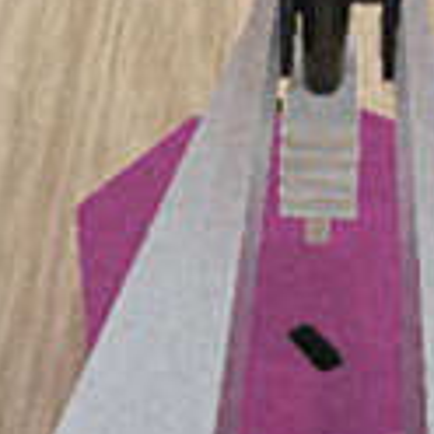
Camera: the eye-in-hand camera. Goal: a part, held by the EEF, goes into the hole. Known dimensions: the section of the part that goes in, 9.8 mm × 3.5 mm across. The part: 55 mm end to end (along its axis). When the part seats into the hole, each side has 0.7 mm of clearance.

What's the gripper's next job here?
Tilt the part's top 3 degrees right, pivoting on its leading end. Turn it 38 degrees counterclockwise, as seen from its top. Move the part 2 mm right and 2 mm to the near side. Then slide it straight in.
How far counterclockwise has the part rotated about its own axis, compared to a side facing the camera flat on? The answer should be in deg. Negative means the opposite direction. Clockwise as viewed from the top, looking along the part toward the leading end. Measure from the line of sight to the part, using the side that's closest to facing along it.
-1
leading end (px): [318, 224]
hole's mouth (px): [315, 347]
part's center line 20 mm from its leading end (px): [321, 129]
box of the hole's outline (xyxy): [290, 324, 341, 370]
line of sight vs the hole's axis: 40 degrees
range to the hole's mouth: 19.9 cm
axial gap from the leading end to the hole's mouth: 30 mm
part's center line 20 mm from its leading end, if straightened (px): [327, 131]
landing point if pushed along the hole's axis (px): [306, 338]
